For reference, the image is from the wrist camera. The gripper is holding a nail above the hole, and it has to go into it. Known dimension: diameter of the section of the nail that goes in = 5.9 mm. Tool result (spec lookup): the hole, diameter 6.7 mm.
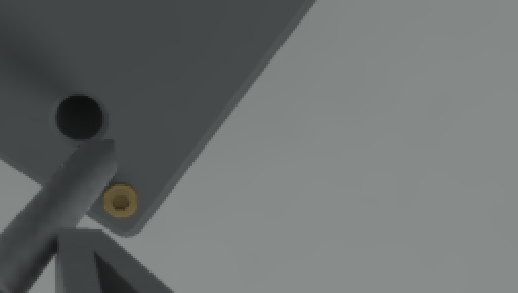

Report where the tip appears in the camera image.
(111, 142)
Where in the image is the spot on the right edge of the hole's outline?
(102, 123)
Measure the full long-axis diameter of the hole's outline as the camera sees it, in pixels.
48 px
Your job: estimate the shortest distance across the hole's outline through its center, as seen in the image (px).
45 px
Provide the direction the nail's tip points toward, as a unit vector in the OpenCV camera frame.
[0.30, -0.26, 0.92]
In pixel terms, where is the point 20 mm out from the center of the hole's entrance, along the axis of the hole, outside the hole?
(69, 169)
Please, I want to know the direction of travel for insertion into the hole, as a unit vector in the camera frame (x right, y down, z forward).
[0.10, -0.29, 0.95]
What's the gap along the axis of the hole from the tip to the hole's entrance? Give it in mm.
5.7 mm
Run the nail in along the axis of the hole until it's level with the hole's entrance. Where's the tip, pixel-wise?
(112, 129)
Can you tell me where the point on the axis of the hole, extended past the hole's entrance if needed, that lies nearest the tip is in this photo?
(76, 132)
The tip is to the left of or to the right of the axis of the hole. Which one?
right
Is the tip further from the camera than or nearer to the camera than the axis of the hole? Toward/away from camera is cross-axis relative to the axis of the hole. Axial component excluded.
further
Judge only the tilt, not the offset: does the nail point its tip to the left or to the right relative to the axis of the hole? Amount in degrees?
right, 12°
